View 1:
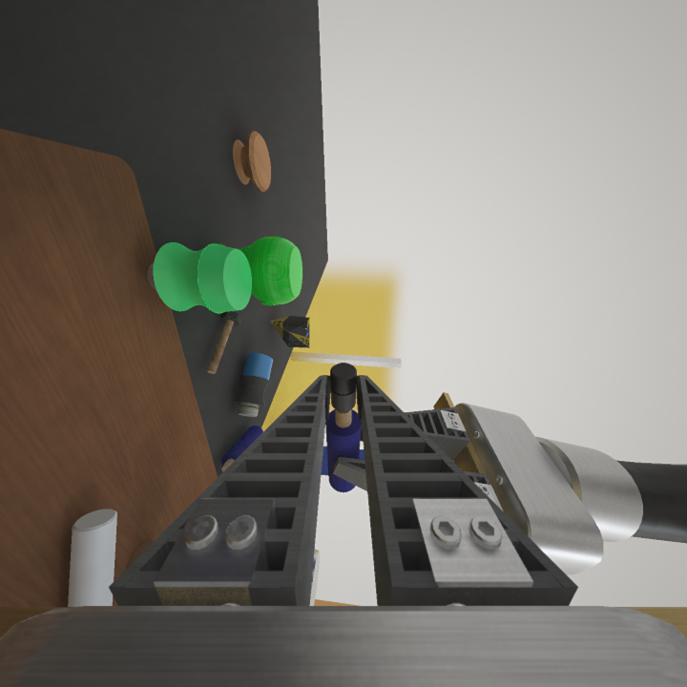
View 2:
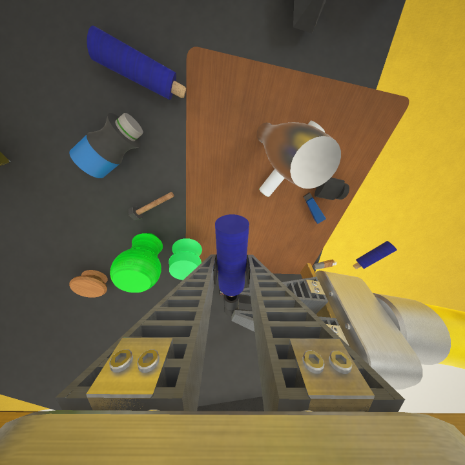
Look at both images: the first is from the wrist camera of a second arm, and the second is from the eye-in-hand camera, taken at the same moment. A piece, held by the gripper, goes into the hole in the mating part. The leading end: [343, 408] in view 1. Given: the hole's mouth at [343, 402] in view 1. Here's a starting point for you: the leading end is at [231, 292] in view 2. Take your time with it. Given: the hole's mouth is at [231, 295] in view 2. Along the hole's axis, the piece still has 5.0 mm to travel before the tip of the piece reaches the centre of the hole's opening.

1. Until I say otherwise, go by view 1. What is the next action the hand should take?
It's lined up and straight, so guide it straight in.
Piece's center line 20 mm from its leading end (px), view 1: [343, 430]
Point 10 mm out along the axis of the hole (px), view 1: [343, 414]
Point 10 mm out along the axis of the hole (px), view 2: [231, 289]
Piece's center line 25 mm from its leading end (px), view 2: [231, 274]
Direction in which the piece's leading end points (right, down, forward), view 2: [-0.01, 0.80, 0.60]
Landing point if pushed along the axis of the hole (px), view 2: [231, 295]
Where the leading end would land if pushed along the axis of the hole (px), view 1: [343, 402]
